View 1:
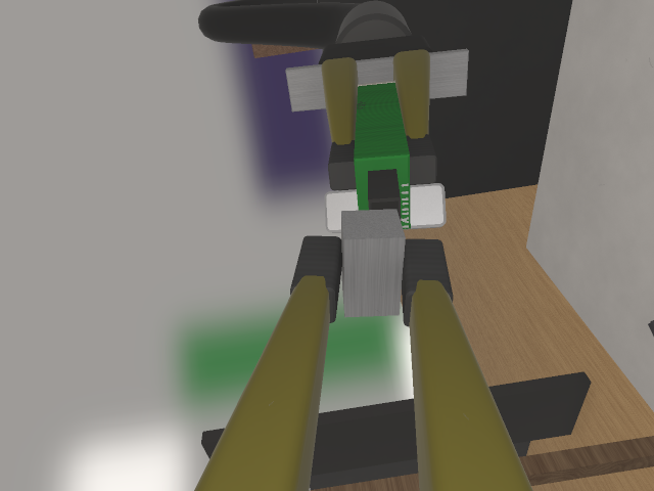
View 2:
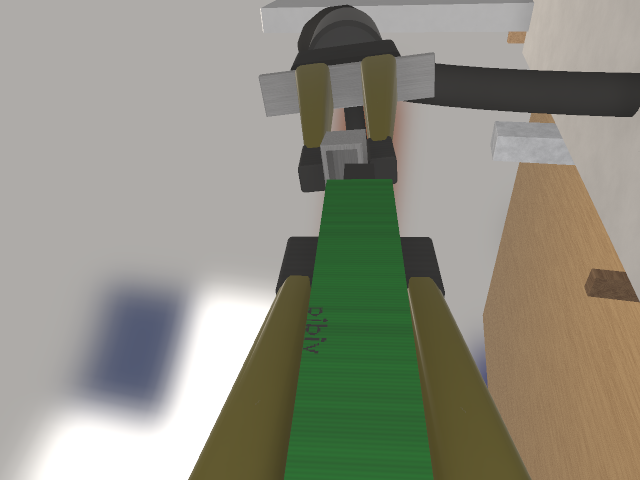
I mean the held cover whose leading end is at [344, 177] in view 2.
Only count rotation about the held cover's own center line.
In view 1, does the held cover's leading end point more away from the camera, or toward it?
away
